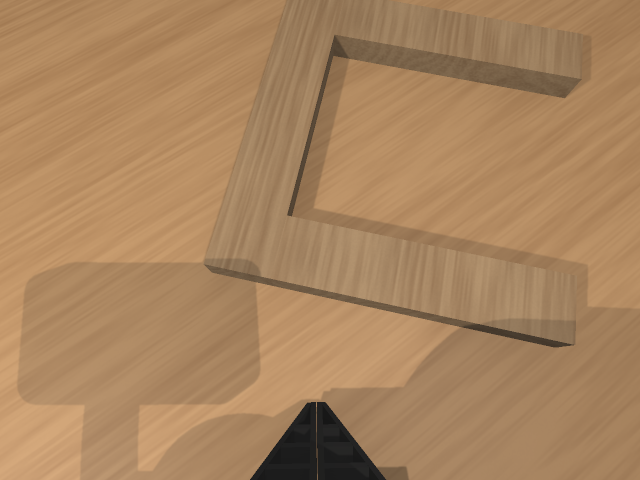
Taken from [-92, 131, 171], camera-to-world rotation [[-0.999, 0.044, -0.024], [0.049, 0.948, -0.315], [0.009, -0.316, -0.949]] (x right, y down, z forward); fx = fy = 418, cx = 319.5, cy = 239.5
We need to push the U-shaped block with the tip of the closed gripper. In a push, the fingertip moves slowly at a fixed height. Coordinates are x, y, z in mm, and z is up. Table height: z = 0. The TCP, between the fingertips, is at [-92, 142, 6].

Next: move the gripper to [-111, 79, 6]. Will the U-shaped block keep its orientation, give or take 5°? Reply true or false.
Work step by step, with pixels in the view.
The push goes from [316, 410] to [355, 244].
In the view, it goes mostly up.
The center of mass is at [377, 139].
The push's line passes through the center of mass.
Pushing up, through the center of mass, slides it with almost no turn.
Answer: true
